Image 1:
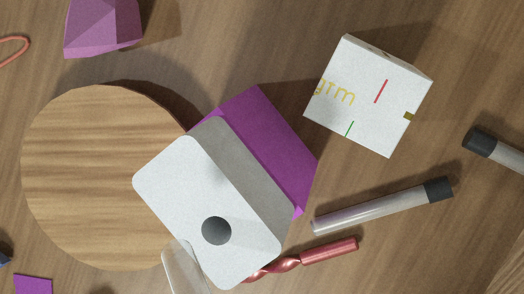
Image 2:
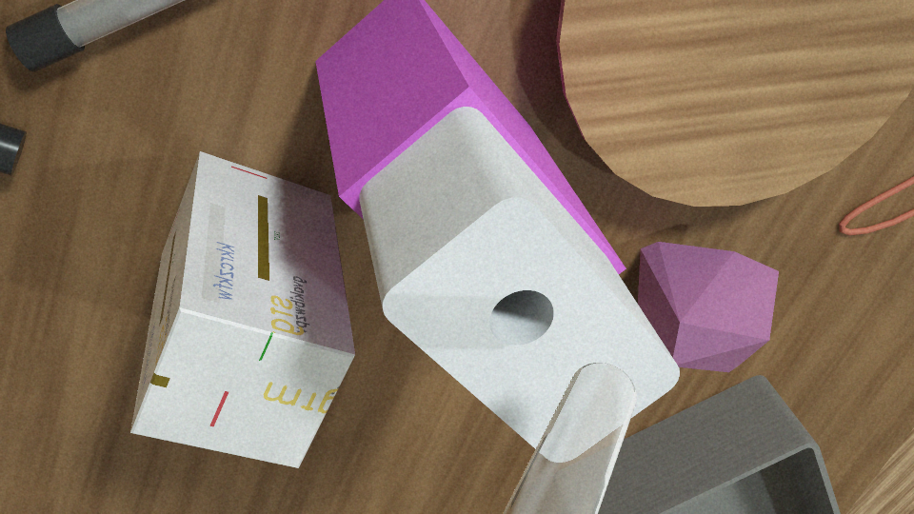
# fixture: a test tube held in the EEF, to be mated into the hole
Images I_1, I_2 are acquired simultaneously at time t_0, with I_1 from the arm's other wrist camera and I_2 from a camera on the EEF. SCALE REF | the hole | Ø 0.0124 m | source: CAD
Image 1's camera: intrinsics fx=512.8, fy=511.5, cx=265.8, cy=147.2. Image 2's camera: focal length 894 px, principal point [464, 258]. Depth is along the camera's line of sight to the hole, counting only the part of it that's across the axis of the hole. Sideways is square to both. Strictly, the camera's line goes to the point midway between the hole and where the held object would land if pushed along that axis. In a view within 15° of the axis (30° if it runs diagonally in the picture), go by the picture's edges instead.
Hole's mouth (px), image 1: [216, 230]
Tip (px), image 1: [176, 251]
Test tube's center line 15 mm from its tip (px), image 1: [185, 276]
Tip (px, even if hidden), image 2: [603, 390]
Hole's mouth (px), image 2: [521, 318]
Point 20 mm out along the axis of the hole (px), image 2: [551, 385]
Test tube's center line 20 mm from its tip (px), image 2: [577, 452]
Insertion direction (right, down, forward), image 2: [-0.20, -0.51, 0.84]
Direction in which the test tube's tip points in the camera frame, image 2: [0.33, -0.33, 0.88]
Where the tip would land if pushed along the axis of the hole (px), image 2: [565, 316]
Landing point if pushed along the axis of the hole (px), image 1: [195, 227]

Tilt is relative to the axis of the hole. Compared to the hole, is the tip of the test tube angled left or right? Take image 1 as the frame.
Left.

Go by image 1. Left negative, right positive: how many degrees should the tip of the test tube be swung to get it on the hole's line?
31°

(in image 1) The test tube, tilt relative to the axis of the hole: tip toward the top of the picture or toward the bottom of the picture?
Up

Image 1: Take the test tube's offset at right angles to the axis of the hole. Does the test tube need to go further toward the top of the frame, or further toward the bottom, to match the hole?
Further toward the bottom

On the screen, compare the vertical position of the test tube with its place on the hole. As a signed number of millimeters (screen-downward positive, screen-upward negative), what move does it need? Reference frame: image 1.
+0.7 mm

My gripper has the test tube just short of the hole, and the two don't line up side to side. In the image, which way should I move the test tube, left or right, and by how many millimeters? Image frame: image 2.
Left, 7.5 mm

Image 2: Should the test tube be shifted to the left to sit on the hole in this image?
Yes
